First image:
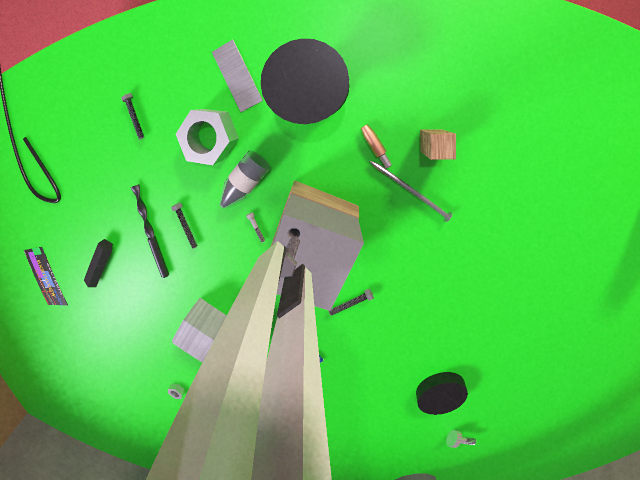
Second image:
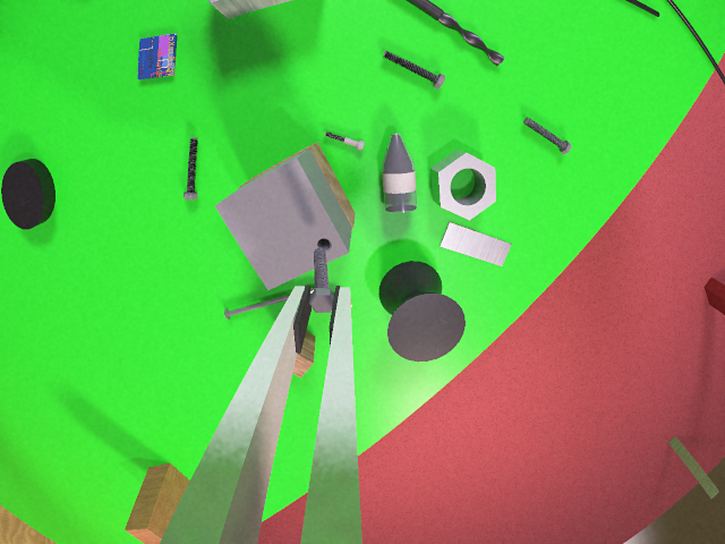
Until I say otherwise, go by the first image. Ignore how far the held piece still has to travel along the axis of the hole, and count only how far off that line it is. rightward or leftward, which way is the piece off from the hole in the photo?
rightward

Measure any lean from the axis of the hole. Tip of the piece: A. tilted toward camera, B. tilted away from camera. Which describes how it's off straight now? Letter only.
B

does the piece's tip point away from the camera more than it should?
yes

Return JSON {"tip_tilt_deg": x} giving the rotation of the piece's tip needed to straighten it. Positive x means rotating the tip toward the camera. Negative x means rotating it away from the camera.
{"tip_tilt_deg": 9}

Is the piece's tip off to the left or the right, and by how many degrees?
The right, 3°

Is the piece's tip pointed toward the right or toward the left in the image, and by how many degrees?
Toward the right, 3°
